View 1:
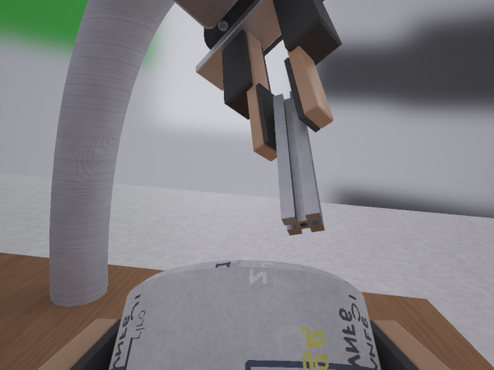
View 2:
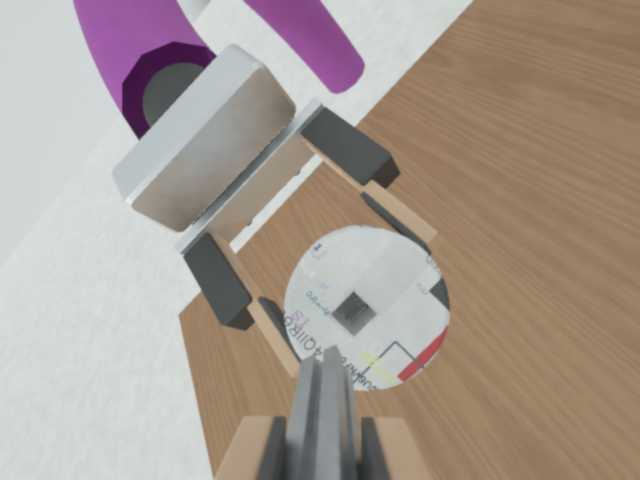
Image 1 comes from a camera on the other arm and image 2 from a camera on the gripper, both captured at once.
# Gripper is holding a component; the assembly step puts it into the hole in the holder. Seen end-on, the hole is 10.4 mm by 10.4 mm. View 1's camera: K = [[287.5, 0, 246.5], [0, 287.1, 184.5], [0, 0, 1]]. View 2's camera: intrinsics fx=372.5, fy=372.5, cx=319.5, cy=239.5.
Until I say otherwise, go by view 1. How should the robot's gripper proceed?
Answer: Turn the component 20° counterclockwise, as seen from its tail end. Move the component 12 mm left and 2 mm towards the camera. Then slide it straight in.
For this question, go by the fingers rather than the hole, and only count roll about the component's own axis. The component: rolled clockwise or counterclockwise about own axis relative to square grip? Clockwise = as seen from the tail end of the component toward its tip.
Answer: counterclockwise
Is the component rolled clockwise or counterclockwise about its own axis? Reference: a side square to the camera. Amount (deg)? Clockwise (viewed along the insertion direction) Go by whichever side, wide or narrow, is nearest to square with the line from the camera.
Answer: 8° clockwise
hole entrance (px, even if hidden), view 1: [260, 298]
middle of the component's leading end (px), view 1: [303, 224]
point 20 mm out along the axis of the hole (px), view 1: [258, 222]
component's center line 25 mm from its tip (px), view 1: [295, 157]
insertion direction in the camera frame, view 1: [0.00, 0.79, -0.61]
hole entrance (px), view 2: [354, 315]
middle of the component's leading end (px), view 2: [327, 368]
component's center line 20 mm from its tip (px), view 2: [325, 409]
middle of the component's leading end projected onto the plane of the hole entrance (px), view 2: [327, 342]
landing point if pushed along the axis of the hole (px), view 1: [313, 299]
